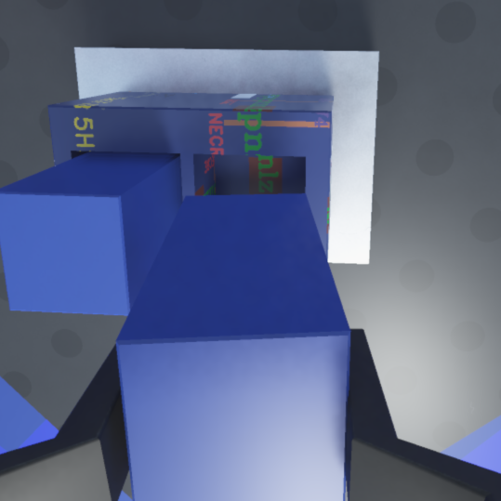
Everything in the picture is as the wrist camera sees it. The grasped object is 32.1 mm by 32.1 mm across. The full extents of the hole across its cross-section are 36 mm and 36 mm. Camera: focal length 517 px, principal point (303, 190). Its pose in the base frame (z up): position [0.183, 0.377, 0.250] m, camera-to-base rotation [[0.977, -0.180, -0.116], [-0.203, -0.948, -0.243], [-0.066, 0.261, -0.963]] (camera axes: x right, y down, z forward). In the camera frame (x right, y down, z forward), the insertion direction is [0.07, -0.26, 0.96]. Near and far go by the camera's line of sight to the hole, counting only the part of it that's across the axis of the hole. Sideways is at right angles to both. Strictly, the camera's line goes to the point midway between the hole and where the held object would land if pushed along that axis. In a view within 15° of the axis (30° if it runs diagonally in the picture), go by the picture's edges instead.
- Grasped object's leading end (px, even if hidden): (247, 249)
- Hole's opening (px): (249, 209)
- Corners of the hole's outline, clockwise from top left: (193, 153), (306, 156), (304, 263), (197, 259)
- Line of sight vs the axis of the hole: 20°
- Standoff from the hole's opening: 26 mm
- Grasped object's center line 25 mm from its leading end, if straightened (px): (229, 289)
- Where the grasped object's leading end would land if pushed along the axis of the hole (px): (261, 219)
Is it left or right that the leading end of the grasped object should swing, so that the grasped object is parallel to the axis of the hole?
Right
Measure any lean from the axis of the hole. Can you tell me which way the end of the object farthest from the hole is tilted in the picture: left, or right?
Right
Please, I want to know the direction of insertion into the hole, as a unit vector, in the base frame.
[0.00, 0.00, -1.00]
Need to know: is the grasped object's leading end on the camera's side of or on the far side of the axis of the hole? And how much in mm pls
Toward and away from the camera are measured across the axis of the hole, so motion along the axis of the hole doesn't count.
1 mm to the far side
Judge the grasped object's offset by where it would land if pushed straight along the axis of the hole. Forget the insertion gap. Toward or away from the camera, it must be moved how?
Toward the camera
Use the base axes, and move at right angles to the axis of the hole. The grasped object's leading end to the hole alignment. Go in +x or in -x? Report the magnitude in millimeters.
3 mm -x
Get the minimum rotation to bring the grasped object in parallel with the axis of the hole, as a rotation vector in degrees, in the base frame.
[-2, -8, 0]
